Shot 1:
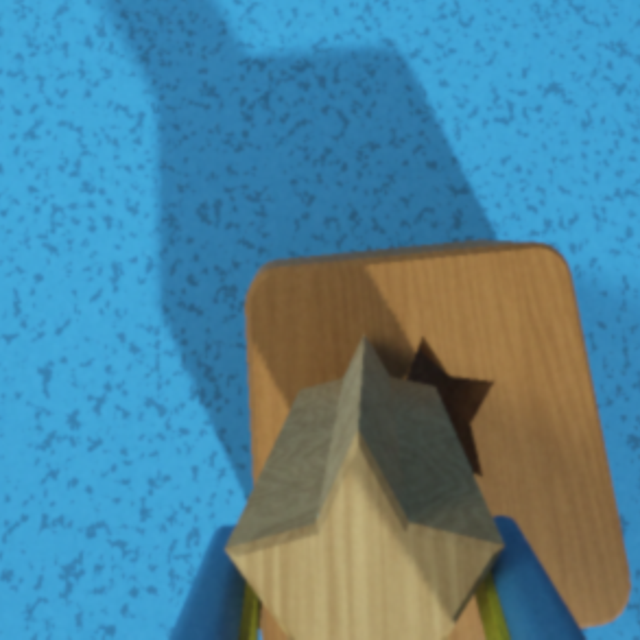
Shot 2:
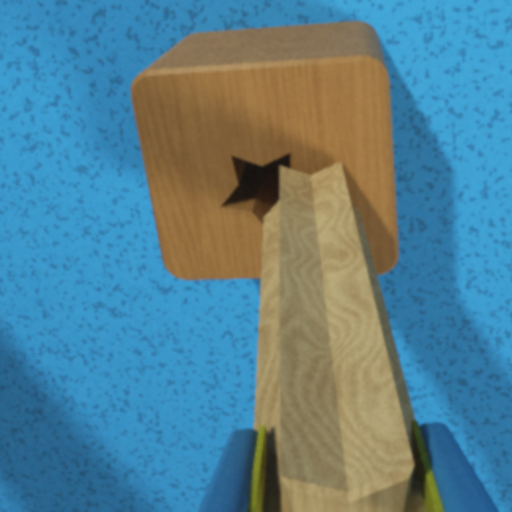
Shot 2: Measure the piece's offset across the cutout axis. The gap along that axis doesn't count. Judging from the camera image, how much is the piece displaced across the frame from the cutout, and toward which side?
20 mm toward the right
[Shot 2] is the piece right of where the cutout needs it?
yes
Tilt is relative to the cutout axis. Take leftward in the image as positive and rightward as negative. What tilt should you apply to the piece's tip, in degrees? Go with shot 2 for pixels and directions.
-7°
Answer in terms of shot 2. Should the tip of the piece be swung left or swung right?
It should be swung right.
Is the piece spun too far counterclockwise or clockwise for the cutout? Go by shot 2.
Clockwise
